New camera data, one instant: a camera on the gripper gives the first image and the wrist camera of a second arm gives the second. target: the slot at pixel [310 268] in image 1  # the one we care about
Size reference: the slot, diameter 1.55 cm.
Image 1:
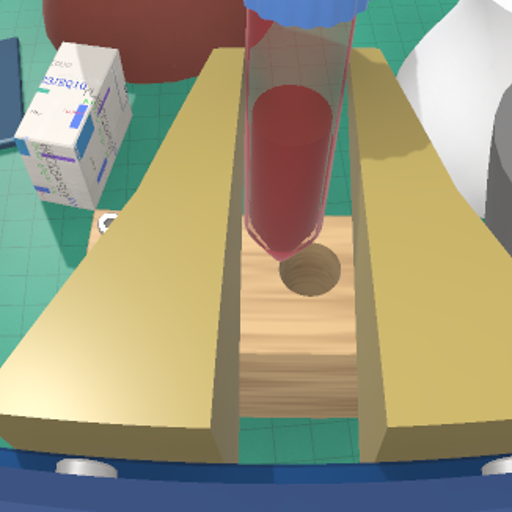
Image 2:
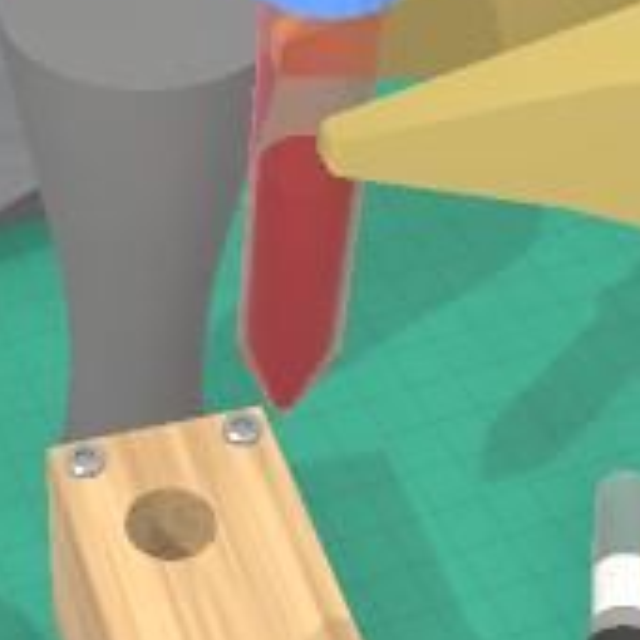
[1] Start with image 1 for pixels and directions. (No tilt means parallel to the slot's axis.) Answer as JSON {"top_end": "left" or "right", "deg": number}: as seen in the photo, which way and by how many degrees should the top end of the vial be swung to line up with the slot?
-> {"top_end": "left", "deg": 2}
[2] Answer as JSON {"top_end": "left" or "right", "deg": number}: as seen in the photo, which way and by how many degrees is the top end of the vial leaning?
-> {"top_end": "right", "deg": 2}
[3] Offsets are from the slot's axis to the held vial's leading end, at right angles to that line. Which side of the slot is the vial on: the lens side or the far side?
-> the lens side
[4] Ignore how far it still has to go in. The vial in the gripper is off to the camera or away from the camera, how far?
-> To the camera, 14 mm.
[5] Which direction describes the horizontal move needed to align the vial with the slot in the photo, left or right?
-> Right
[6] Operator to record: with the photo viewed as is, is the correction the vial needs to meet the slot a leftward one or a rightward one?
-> Rightward
